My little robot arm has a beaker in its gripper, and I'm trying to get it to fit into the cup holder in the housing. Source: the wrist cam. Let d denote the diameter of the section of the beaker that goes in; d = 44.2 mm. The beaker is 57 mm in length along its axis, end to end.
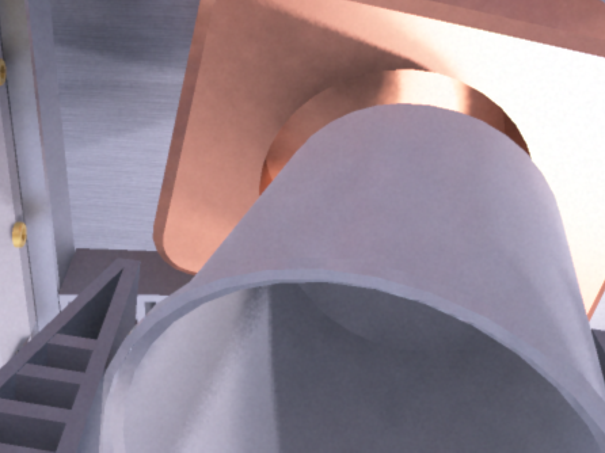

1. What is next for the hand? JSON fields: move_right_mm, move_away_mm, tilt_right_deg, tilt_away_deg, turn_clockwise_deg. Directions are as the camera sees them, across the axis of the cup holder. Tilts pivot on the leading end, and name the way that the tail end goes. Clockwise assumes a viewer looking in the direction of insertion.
{"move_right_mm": -1.1, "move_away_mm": 1.9, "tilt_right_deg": 13, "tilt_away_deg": 5, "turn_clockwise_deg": 0}
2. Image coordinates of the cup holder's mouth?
(394, 196)
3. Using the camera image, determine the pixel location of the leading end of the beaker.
(410, 235)
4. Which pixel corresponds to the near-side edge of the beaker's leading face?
(382, 104)
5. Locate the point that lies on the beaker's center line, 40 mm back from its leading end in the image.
(370, 400)
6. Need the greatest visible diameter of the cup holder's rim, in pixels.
276 px
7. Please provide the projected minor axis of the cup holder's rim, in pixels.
237 px
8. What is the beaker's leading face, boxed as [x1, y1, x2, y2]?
[275, 103, 564, 353]
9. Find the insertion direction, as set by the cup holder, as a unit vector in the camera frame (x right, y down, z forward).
[0.12, -0.40, 0.91]
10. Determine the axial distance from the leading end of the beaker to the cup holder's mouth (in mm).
16.5 mm
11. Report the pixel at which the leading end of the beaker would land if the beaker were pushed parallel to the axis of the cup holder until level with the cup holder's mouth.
(398, 186)
